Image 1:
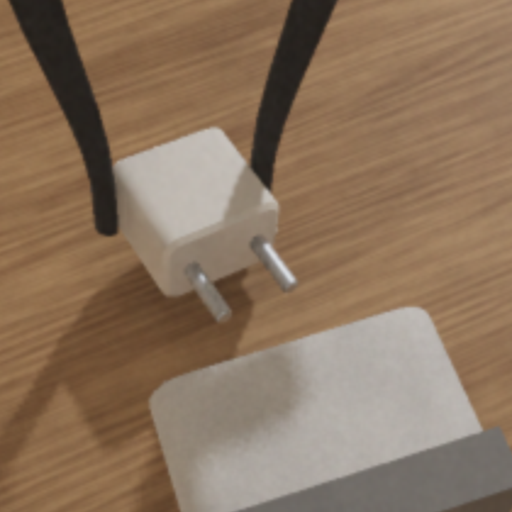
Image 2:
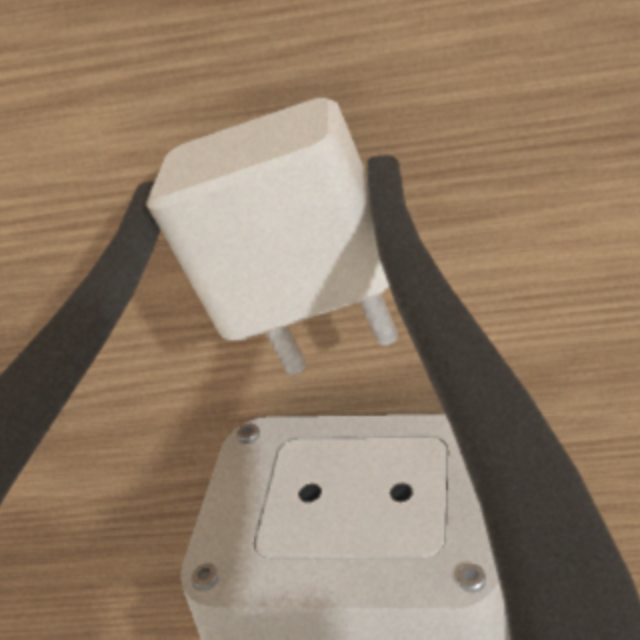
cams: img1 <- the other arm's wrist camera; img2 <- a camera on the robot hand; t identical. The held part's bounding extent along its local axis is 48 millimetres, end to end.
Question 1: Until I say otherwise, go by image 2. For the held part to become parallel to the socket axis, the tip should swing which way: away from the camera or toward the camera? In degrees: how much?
away, 3°
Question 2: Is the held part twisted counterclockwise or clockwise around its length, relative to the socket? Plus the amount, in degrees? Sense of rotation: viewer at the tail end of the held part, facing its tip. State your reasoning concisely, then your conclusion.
Across its tip, its midline runs from (287, 371) to (398, 336)
Matched to the socket, that would run from (288, 365) to (398, 342)
So it's rolled about 9° counterclockwise
Final answer: counterclockwise, 9°
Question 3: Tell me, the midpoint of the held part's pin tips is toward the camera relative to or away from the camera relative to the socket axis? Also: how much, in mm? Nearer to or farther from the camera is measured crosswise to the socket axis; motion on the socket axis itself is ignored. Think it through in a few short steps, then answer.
Image 2: tip at (342, 353), socket at (355, 492)
Image 1: tip at (259, 303), socket at (298, 395)
Let g be the gap along the axis, d the offset away from image 2's camera, and s the offset to the right in image 2
s ≈ 2.0 mm
In image 2 it looks 25.5 mm out along the axis: 0.65 g + 0.76 d - 0.01 s = 25.5
In image 1 it looks 24.4 mm out along the axis: 0.91 g - 0.39 d - 0.16 s = 24.4
Solving: g = 30.4 mm, d = 7.6 mm
Final answer: away, 7.6 mm
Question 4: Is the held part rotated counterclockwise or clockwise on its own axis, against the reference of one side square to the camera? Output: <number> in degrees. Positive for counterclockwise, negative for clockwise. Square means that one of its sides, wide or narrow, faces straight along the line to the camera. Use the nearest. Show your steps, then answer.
Across its tip, its midline runs from (287, 371) to (398, 336)
Square to the camera, that would run from (288, 381) to (395, 327)
So it's rolled about 15° clockwise
Final answer: -15
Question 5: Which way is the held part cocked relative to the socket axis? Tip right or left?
right
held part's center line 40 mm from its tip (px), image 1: (179, 192)
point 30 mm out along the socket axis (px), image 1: (257, 287)
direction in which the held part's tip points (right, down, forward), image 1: [0.53, 0.76, -0.38]
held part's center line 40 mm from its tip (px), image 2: (261, 184)
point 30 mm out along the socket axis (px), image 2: (336, 384)
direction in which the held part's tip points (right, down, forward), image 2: [0.31, 0.83, 0.47]
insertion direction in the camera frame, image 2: [0.08, 0.86, 0.50]
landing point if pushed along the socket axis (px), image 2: (360, 462)
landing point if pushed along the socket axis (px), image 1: (299, 410)
